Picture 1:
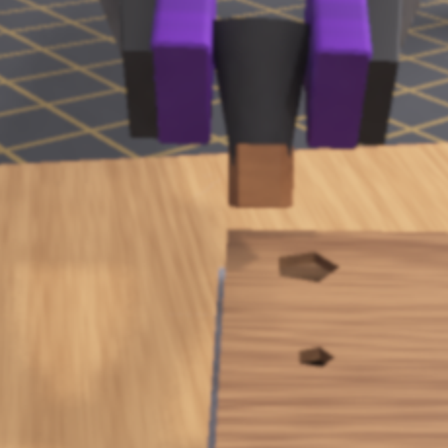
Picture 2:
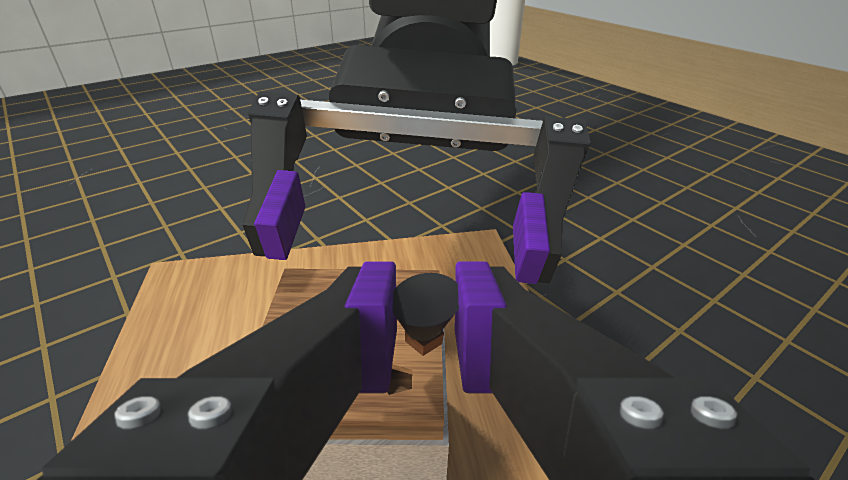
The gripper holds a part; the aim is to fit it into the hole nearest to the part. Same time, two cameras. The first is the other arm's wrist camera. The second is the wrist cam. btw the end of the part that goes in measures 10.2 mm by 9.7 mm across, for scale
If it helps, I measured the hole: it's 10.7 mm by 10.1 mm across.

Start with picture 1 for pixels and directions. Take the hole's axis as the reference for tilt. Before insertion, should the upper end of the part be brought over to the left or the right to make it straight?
right
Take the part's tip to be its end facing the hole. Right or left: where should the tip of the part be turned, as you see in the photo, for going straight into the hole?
left
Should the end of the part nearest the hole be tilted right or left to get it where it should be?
left
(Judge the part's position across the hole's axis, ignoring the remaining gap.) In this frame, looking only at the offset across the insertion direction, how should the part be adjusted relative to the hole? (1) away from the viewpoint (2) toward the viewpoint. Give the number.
1
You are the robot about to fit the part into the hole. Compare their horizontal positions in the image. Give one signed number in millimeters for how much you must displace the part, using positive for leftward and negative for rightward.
-7.6 mm
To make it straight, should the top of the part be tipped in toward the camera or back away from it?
It should be tipped 24 degrees in toward the camera.
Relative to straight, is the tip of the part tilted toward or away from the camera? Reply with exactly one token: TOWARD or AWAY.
TOWARD
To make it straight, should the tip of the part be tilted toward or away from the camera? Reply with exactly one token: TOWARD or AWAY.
AWAY
